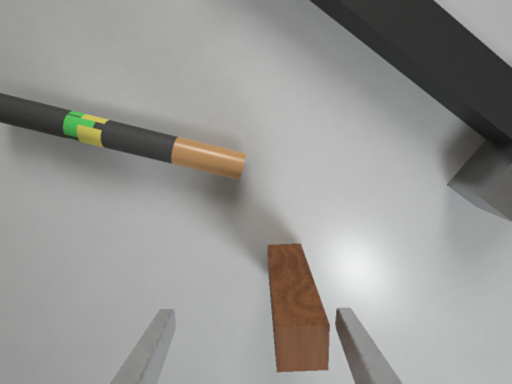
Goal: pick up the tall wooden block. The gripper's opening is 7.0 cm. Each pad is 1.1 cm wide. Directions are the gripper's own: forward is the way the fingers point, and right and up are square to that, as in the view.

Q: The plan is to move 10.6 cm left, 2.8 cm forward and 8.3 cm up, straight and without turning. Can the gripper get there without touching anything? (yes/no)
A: no
